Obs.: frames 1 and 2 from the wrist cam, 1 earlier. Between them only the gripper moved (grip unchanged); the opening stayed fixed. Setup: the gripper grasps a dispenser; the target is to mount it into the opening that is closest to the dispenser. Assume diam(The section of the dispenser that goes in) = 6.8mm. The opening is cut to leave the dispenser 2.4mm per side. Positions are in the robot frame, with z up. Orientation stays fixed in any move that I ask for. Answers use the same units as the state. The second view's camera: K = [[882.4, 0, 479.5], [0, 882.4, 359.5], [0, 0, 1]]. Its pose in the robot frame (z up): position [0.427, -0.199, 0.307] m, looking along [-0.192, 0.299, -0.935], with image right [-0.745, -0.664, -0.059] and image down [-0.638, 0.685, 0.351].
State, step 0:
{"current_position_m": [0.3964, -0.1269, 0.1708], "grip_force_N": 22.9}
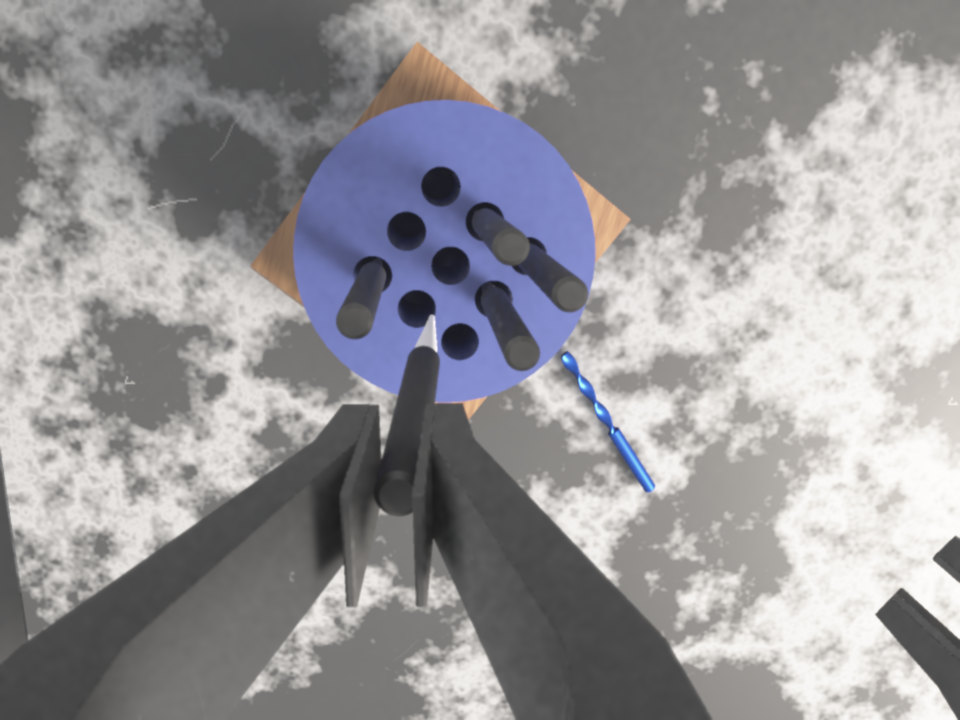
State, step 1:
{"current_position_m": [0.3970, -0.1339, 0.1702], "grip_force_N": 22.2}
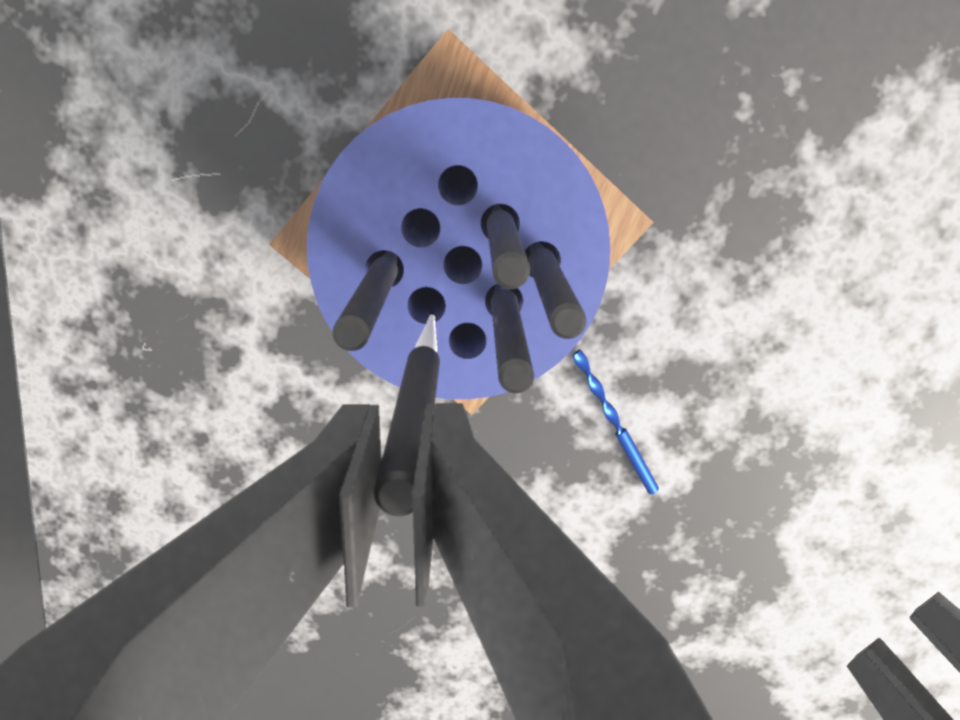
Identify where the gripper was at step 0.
[0.3964, -0.1269, 0.1708]

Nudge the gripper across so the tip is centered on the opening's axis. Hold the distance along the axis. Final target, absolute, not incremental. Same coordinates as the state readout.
[0.3993, -0.1334, 0.1702]
